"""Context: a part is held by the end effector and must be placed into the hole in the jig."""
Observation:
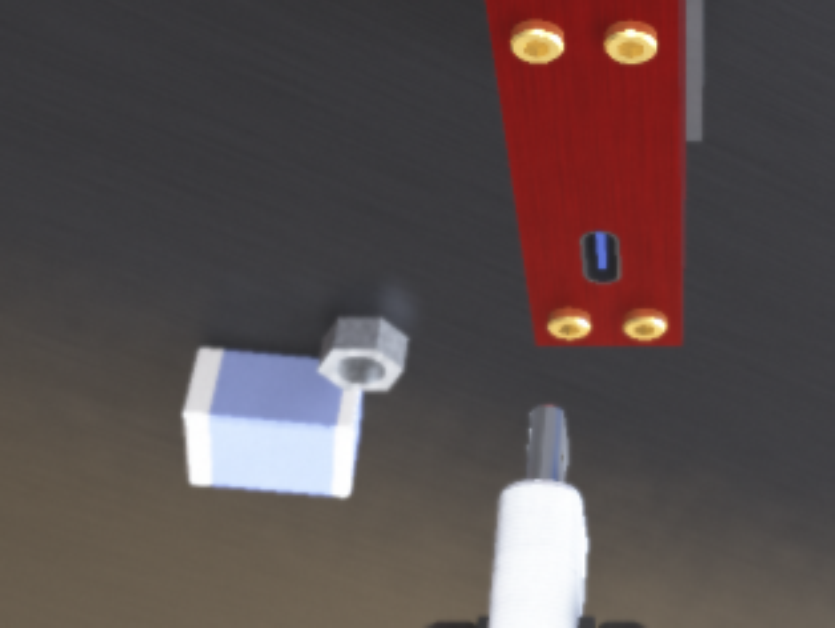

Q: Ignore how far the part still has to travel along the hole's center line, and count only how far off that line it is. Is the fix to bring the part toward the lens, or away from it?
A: Away from the lens, 13.7 mm.

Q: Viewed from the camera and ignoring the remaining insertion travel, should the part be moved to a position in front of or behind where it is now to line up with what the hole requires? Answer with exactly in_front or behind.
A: behind

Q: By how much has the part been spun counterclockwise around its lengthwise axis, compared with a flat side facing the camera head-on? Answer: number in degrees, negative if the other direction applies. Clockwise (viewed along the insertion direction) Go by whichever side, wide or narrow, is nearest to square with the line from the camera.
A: 5
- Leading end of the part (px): (550, 427)
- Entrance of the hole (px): (601, 257)
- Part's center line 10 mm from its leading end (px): (541, 553)
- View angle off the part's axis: 65°
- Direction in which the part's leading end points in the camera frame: [0.00, -0.77, 0.64]
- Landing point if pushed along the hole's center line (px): (567, 173)
